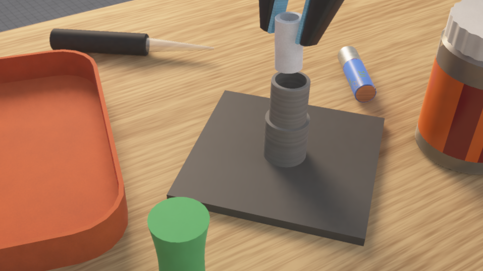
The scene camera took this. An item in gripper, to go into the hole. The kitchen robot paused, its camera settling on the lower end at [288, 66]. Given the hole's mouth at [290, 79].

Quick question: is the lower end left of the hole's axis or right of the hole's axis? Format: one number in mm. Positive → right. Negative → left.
-1.8
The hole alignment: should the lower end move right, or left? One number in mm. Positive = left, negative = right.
-1.8
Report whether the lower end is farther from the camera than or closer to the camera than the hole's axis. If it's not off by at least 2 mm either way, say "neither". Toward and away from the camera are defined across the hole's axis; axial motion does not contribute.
farther
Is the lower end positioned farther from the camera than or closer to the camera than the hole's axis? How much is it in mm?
4.2 mm farther
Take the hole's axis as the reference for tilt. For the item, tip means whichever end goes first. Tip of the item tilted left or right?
Right
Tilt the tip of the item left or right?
Left
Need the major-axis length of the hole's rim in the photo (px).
32
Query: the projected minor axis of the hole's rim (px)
17
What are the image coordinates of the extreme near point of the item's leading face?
[287, 73]
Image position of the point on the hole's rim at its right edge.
[306, 80]
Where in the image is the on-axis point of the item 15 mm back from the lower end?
[288, 40]
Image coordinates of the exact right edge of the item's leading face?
[302, 67]
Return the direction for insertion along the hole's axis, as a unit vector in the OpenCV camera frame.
[0.00, 0.78, 0.63]
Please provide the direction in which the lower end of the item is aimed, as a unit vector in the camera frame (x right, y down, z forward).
[0.04, 0.81, 0.58]
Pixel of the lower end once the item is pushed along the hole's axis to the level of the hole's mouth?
[287, 75]
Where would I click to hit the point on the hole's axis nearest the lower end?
[291, 71]
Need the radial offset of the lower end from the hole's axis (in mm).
4.6
